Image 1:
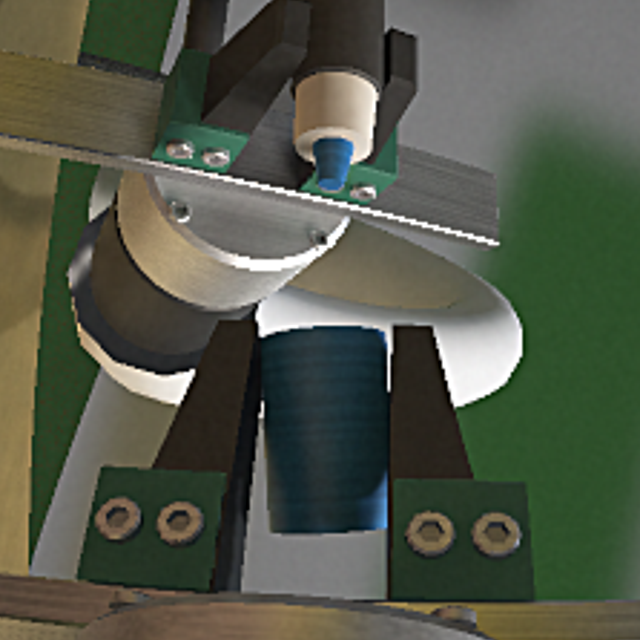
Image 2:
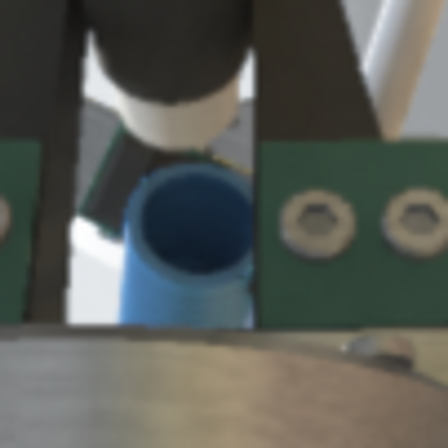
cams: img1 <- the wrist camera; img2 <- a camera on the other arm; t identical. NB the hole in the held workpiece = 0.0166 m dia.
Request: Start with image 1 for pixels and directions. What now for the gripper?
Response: Swing the held workpiece's tail end 5° left and 7° towards the camera, pivoting on its leading end. Move the held workpiece 1.8 mm away from the camera. Then push it straight on.
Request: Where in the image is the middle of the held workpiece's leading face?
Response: (322, 336)
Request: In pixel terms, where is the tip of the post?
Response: (331, 184)
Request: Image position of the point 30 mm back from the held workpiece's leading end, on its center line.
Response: (332, 524)
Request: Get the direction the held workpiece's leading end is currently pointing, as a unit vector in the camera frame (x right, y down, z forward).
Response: [-0.06, -0.99, 0.10]
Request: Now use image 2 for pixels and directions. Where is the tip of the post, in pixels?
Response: (181, 130)
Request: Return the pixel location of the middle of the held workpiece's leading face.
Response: (198, 222)
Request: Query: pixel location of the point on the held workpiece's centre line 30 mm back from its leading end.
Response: (182, 316)
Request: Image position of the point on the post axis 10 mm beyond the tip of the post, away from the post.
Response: (185, 170)
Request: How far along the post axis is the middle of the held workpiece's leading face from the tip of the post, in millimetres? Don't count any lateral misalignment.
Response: 28.3 mm
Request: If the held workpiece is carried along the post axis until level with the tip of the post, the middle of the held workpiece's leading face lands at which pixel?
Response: (189, 119)
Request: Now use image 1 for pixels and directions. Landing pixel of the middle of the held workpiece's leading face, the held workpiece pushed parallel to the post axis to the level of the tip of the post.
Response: (330, 179)
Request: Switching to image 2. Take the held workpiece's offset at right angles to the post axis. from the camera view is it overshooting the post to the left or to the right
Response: to the right
